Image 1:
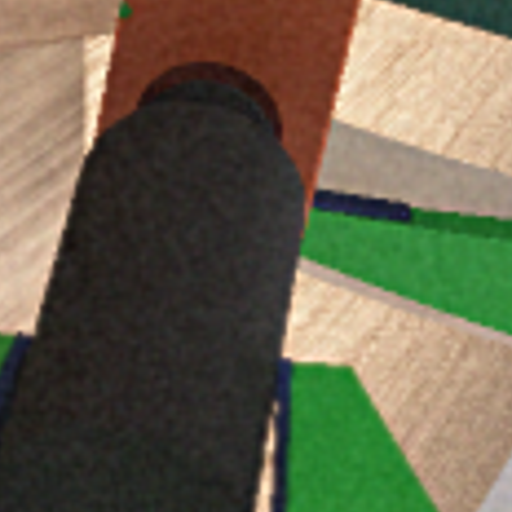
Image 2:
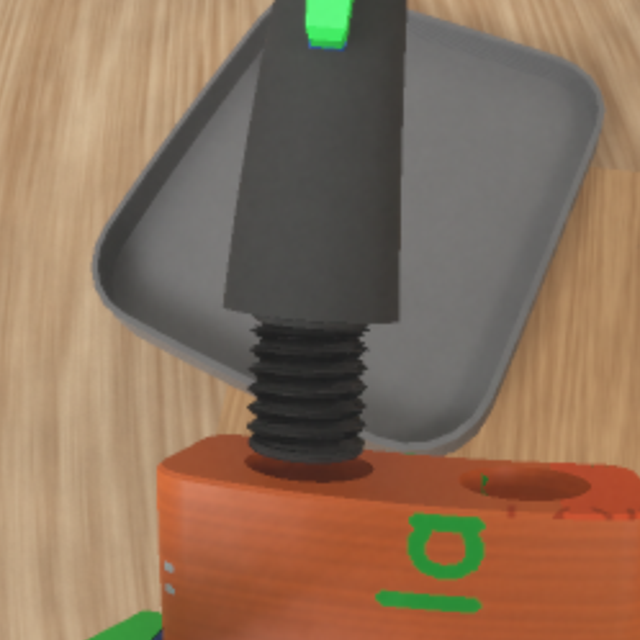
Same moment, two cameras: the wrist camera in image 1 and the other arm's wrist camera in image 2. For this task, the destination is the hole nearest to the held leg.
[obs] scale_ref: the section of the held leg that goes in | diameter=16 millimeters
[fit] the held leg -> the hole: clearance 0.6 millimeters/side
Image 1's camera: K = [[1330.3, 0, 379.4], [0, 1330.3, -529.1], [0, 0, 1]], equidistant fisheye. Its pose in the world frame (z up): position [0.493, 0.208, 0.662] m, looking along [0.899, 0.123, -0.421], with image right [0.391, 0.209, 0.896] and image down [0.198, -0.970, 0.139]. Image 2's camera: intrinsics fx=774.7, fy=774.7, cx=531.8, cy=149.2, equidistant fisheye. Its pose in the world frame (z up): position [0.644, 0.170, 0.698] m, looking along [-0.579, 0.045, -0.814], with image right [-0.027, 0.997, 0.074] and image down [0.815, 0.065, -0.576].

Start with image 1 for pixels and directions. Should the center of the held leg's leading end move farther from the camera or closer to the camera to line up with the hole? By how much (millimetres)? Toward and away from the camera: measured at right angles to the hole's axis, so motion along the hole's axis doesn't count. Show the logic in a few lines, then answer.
Image 1: tip at [205, 140], hole at [207, 129]
Image 2: tip at [305, 449], hole at [309, 464]
Let g be the gap along the axis, d the offset away from image 1's camera, and s the offset to the right in image 1
s ≈ 0.1 mm
In image 1 it looks 1.3 mm out along the axis: 0.38 g + 0.93 d = 1.3
In image 2 it looks 2.0 mm out along the axis: 0.97 g + 0.06 d - 0.25 s = 2.0
Solving: g = 2.1 mm, d = 0.6 mm
Answer: closer, 0.6 mm
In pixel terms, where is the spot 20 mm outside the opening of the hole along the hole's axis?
[190, 199]
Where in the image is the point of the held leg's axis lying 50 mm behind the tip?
[154, 363]
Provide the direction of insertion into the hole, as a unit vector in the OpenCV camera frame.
[-0.04, 0.12, 0.99]
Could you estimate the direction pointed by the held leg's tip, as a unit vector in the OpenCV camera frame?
[-0.04, 0.12, 0.99]
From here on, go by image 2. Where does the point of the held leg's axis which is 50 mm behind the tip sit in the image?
[332, 74]
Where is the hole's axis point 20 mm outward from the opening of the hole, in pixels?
[315, 315]
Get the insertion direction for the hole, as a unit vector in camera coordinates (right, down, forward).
[-0.06, 0.98, -0.17]
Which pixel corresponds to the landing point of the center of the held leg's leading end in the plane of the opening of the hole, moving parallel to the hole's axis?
[304, 464]
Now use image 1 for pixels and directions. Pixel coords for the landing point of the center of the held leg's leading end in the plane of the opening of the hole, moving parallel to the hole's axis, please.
[206, 133]
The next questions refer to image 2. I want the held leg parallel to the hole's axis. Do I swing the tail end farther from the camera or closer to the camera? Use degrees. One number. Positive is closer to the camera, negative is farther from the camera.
0
